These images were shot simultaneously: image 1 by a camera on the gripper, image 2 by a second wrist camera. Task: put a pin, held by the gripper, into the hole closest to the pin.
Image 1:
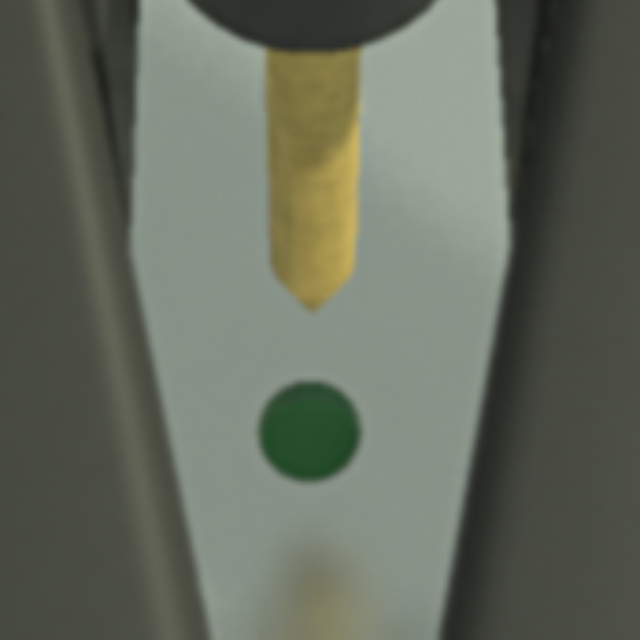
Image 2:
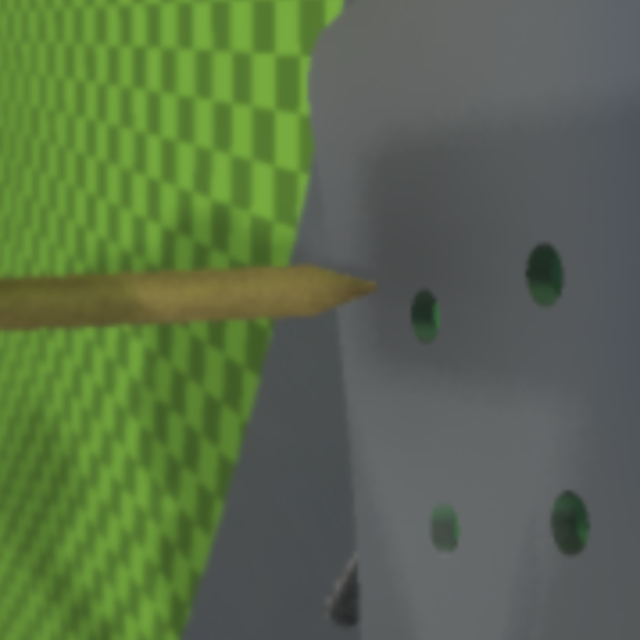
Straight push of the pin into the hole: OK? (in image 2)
Yes. It's lined up and straight, so push it straight in.
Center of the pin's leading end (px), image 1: [312, 306]
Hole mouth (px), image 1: [309, 431]
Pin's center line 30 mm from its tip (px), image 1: [312, 43]
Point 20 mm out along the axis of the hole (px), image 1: [307, 297]
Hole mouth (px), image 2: [544, 275]
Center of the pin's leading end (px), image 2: [375, 287]
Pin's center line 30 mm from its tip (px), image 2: [57, 302]
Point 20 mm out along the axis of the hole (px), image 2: [371, 284]
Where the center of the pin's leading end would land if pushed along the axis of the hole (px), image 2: [547, 277]
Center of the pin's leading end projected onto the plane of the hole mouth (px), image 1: [314, 439]
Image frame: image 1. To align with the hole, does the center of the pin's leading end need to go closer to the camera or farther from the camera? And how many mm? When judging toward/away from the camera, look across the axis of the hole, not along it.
Farther, 0.5 mm
